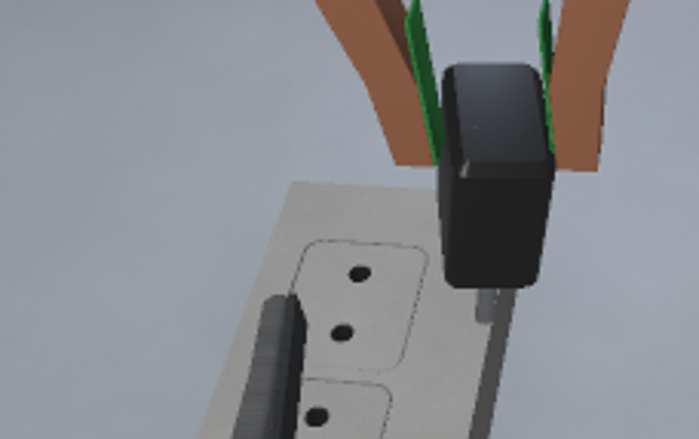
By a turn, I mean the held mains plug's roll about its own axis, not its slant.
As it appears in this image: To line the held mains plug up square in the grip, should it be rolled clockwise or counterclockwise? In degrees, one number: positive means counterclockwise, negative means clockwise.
-14

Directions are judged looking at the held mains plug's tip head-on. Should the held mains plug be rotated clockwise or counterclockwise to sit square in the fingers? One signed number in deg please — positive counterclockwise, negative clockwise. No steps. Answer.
14

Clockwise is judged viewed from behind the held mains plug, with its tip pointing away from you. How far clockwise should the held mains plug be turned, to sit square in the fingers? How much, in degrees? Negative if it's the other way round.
14

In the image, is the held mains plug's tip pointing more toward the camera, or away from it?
Away
